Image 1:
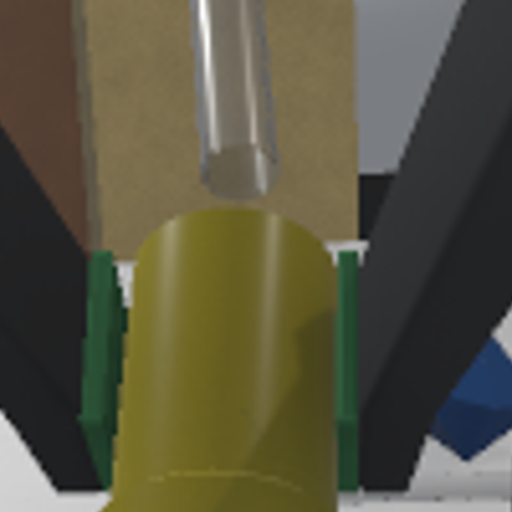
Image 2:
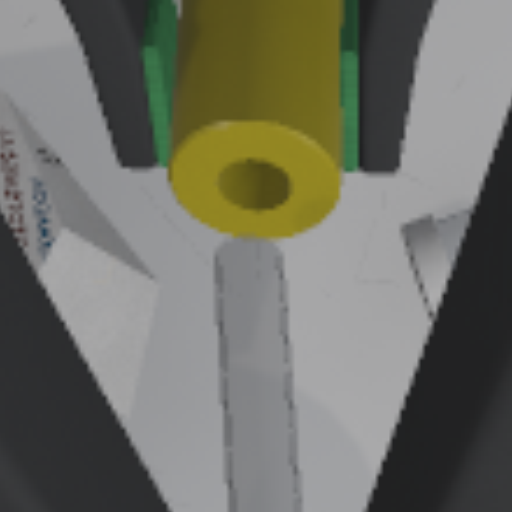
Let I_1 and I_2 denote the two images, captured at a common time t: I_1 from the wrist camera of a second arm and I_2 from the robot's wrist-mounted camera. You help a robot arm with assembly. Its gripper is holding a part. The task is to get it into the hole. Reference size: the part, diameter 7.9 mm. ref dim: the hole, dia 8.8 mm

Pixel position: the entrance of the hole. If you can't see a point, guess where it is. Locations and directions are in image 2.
[254, 185]
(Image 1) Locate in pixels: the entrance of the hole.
[236, 278]
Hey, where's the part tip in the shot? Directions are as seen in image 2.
[248, 258]
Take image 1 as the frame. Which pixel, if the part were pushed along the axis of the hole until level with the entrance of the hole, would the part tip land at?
[235, 260]
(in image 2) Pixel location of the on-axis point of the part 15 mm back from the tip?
[256, 373]
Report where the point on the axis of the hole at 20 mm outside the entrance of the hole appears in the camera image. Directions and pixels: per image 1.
[244, 135]
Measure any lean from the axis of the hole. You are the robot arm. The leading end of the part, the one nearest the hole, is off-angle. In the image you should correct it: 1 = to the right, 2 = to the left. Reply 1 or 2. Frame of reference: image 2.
1
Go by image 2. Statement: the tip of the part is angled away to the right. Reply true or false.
false
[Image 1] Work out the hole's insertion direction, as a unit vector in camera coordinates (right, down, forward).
[0.00, 0.84, -0.55]
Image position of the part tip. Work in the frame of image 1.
[240, 172]
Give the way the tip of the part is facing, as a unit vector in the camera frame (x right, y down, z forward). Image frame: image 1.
[0.09, 0.83, -0.55]
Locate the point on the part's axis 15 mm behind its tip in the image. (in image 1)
[232, 71]
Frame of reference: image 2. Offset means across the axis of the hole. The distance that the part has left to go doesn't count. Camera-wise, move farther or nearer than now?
Farther
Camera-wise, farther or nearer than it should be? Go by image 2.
Nearer
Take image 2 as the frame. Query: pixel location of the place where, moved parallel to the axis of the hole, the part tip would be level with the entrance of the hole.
[252, 170]
